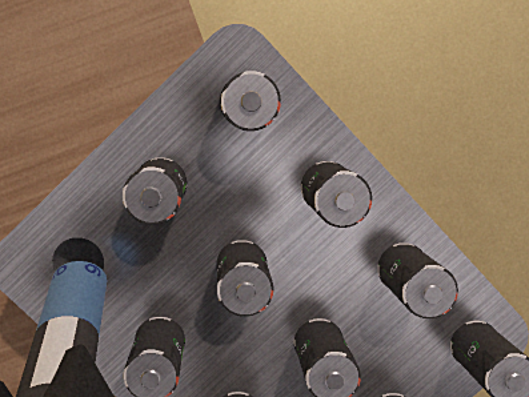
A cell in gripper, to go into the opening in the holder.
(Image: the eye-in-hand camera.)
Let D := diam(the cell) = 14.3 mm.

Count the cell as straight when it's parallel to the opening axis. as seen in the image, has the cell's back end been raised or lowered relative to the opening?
it's been lowered.
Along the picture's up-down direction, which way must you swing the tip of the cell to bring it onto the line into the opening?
Downward
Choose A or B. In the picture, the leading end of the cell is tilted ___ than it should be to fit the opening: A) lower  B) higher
B
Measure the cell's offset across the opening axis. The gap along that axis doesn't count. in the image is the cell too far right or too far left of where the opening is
too far right
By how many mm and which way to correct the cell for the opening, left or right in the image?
2.5 mm left
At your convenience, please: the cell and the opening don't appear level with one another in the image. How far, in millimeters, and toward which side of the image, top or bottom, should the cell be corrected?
Toward the top, 2.6 mm
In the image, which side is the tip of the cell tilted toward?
Left
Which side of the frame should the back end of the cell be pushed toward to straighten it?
Left
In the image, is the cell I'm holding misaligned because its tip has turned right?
No
